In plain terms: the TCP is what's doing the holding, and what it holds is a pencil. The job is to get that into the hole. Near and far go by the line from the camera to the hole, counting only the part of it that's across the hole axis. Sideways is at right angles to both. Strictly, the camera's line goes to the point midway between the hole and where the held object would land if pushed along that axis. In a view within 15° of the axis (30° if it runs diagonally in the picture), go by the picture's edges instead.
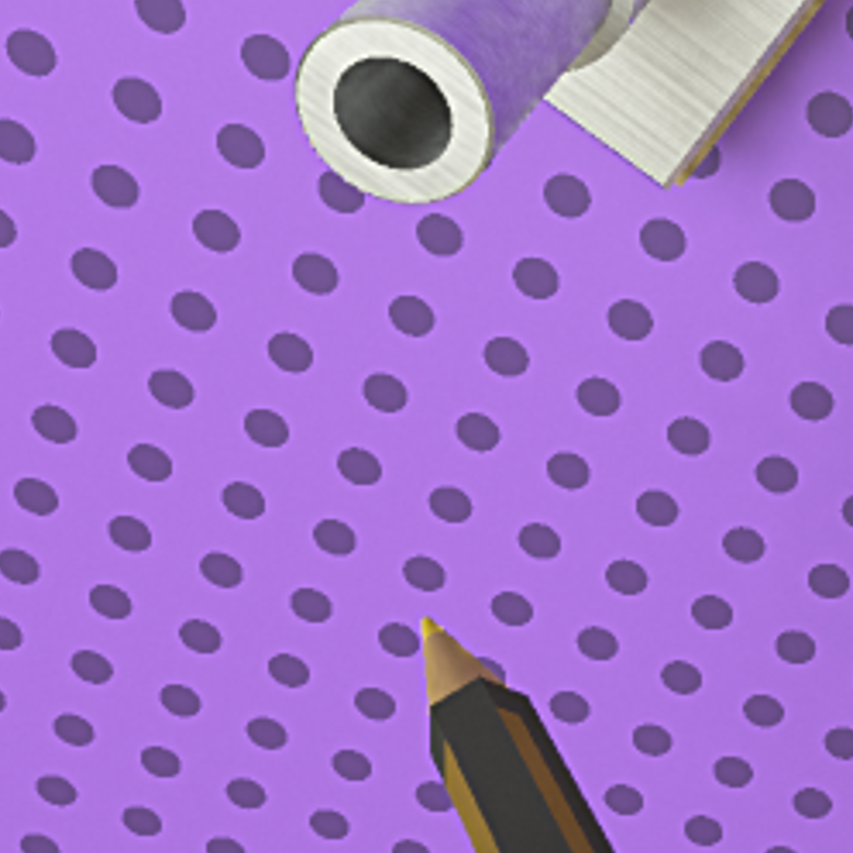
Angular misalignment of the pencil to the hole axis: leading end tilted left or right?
left
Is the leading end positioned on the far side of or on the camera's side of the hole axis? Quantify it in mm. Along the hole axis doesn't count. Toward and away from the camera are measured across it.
far side, 21.9 mm
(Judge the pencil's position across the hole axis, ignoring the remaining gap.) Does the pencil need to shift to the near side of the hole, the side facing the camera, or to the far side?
near
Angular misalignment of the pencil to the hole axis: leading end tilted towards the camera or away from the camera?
away
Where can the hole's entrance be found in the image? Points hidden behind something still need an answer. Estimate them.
(393, 114)
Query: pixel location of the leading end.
(426, 620)
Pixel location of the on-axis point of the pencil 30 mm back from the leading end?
(520, 806)
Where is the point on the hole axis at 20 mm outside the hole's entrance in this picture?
(301, 207)
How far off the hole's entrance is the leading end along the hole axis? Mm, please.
25.1 mm
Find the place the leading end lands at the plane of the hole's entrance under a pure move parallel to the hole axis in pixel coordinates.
(516, 468)
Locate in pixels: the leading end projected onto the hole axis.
(274, 234)
